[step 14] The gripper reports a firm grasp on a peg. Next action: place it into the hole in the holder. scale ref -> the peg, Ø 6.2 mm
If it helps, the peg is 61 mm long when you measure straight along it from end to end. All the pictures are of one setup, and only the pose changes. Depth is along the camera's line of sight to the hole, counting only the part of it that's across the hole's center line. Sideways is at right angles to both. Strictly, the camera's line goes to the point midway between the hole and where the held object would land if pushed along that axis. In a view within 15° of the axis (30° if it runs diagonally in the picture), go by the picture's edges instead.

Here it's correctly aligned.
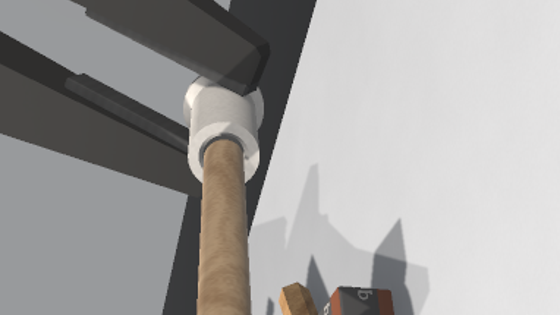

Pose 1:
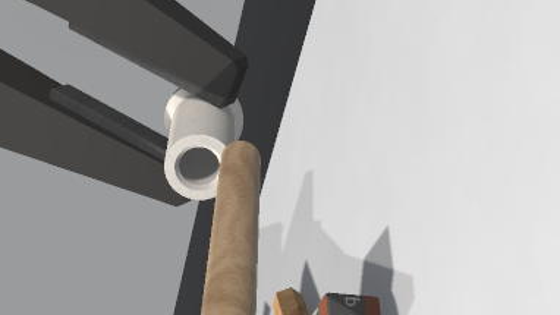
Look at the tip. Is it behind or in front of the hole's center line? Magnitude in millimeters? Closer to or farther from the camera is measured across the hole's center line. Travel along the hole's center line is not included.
in front, 2.9 mm
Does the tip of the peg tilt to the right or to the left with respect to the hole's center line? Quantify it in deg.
right, 2°
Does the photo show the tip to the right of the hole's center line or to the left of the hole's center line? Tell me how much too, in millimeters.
right, 6.5 mm
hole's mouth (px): (199, 167)
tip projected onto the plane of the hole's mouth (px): (240, 152)
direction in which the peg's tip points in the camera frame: [0.05, -0.54, 0.84]

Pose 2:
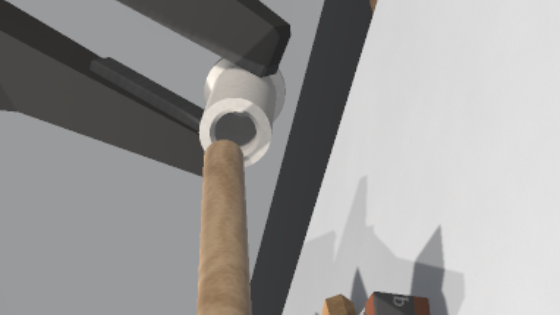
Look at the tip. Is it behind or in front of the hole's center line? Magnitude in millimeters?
behind, 3.8 mm
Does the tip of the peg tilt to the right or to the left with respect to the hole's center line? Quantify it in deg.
left, 6°
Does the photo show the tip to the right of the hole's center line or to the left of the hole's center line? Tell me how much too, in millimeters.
left, 0.8 mm
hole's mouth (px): (235, 133)
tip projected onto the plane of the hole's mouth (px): (224, 155)
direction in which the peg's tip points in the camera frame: [0.00, -0.55, 0.84]

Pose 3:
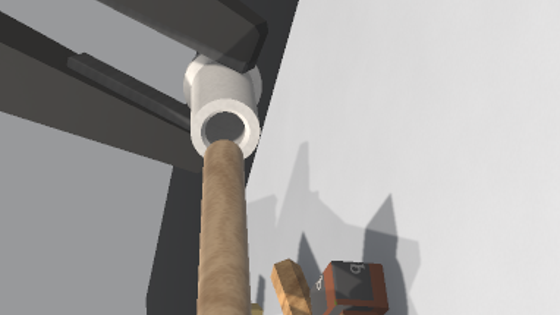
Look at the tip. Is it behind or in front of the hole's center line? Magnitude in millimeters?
behind, 1.3 mm
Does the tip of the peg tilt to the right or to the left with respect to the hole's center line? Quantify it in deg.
right, 1°
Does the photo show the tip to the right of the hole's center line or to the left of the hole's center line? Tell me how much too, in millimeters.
left, 0.5 mm
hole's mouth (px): (225, 132)
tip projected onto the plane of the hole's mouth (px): (222, 140)
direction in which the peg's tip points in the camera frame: [0.00, -0.55, 0.84]

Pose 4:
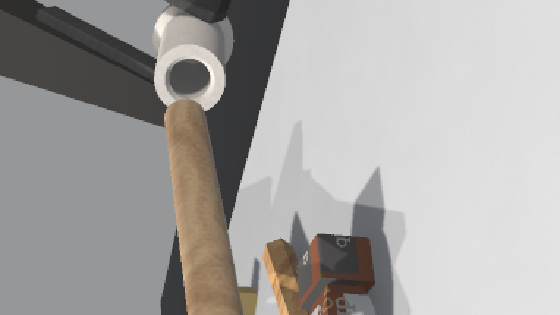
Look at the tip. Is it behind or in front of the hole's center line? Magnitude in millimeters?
behind, 2.6 mm
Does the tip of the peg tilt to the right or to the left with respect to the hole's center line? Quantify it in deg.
left, 7°
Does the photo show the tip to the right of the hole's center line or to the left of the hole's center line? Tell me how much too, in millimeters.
left, 0.2 mm
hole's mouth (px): (189, 80)
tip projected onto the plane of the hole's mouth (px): (187, 96)
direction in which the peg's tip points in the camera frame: [-0.11, -0.65, 0.75]

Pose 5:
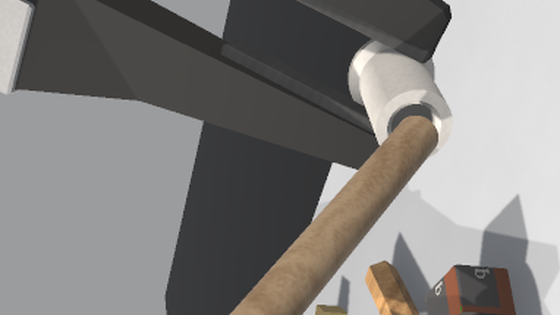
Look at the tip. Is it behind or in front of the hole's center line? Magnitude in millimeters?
0.0 mm
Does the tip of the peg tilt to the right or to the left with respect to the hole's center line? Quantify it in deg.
right, 30°
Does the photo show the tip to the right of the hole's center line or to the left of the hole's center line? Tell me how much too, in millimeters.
0.0 mm
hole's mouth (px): (414, 127)
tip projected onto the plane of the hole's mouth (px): (414, 127)
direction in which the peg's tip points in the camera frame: [0.51, -0.58, 0.64]
